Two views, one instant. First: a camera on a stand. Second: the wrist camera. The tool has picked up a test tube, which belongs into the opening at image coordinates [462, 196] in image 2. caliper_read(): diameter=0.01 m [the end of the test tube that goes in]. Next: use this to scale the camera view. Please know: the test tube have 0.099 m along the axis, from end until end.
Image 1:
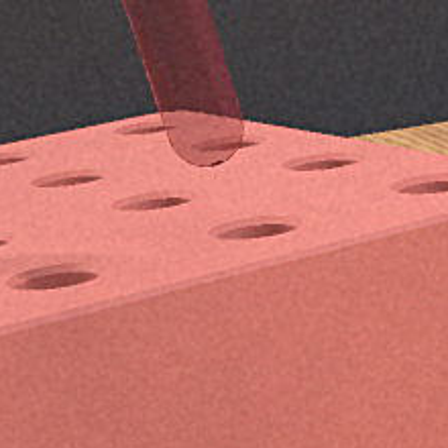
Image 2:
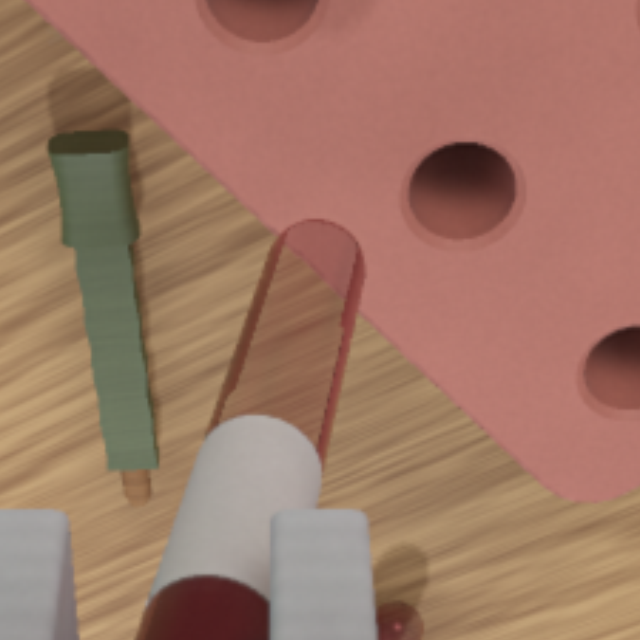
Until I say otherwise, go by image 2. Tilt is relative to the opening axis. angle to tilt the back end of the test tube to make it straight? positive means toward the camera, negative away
-10°
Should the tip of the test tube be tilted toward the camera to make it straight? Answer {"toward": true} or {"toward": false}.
{"toward": true}
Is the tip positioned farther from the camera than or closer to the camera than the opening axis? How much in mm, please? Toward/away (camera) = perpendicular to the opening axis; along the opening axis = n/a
1.9 mm closer
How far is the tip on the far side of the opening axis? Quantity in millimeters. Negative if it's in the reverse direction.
-1.9
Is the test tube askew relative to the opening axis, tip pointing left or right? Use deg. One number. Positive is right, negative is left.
5
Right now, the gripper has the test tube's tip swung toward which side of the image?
Right
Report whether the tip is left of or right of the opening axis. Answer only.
left
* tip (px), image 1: (216,163)
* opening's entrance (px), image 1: (255,227)
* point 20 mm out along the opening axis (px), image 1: (238,83)
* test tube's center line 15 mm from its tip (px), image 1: (181,52)
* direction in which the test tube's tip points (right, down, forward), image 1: [0.30, 0.86, 0.41]
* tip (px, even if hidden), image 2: (320,252)
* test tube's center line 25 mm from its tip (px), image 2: (292,351)
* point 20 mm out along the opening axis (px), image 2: (476,295)
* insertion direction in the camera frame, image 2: [0.02, -0.67, 0.74]
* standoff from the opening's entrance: 12.2 mm
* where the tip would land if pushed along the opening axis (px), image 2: (319,194)
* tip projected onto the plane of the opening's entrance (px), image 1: (227,255)
